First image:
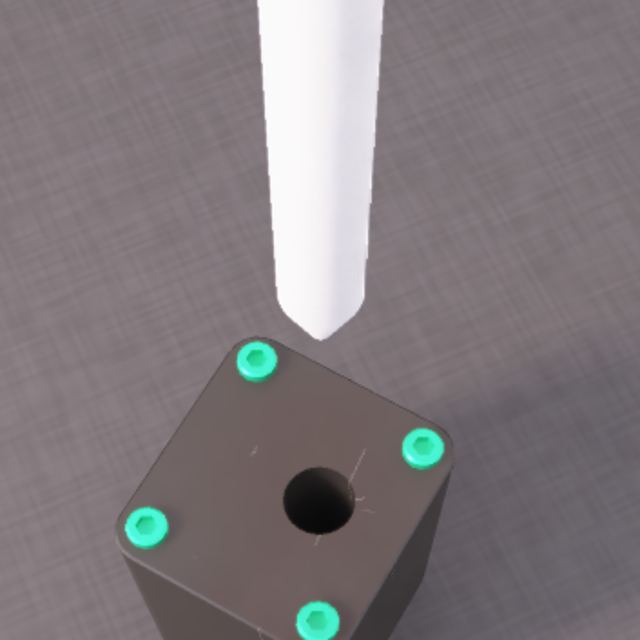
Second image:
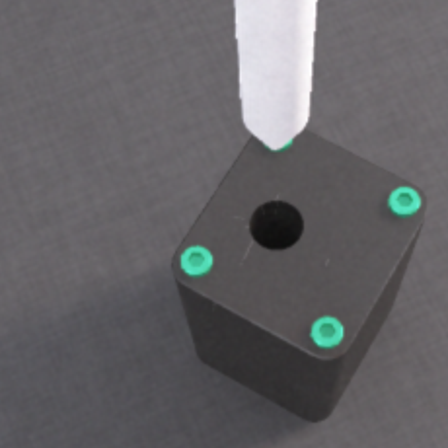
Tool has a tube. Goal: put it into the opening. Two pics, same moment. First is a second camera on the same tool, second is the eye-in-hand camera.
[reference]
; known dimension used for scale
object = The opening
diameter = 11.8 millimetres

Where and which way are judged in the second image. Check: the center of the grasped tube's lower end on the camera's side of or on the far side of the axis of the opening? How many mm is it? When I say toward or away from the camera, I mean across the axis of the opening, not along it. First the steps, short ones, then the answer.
The second image: tip at (275, 142), opening at (276, 225)
The first image: tip at (320, 330), opening at (319, 500)
Let g be the gap along the axis, d the offset away from the second image's camera, and s the offset to the right in the second image
s ≈ -0.3 mm
In the second image it looks 13.6 mm out along the axis: 0.42 g + 0.91 d = 13.6
In the first image it looks 21.6 mm out along the axis: 0.38 g - 0.93 d = 21.6
Solving: g = 43.9 mm, d = -5.3 mm
Answer: Camera's side, 5.3 mm

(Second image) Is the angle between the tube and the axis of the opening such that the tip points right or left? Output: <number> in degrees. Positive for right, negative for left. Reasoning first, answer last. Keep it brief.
Tip at (275, 142)
30 mm back along its center line: (275, 27)
If it were straight, that would be at (275, 27)
The difference has a component of 0.0 px left
At about 7.42 px/mm, that's 0.0 / 7.42 = 0.0 mm
Its top leans asin(0.0 / 30) = 0° that way
Answer: 0
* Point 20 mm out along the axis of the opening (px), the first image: (319, 448)
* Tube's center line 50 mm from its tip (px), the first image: (320, 30)
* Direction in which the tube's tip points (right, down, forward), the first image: [0.00, 0.28, 0.96]
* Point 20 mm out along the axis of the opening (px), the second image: (276, 181)
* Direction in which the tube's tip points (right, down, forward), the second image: [0.00, 0.28, 0.96]
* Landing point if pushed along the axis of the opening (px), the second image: (275, 248)
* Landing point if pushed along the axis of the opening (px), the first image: (320, 469)

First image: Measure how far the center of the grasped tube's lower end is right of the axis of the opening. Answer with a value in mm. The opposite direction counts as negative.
0.3
